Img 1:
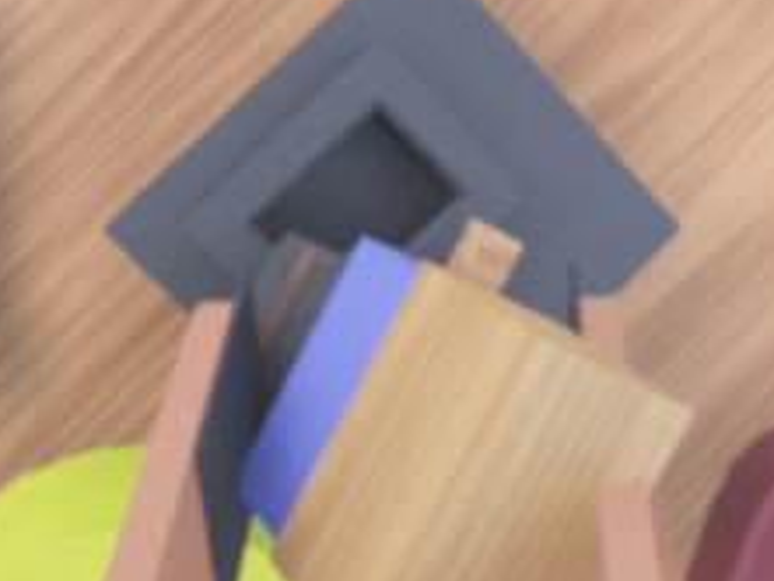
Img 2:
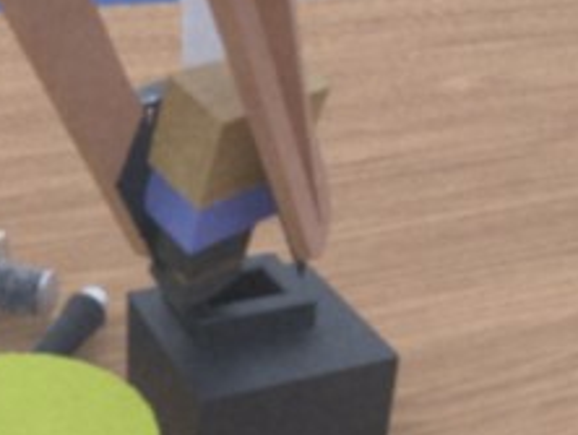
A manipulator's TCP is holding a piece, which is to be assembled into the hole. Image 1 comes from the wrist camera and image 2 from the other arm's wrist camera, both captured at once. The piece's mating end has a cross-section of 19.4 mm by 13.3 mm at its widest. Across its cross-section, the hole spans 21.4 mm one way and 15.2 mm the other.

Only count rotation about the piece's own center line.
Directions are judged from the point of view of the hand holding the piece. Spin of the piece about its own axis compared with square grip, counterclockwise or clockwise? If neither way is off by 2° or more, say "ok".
clockwise
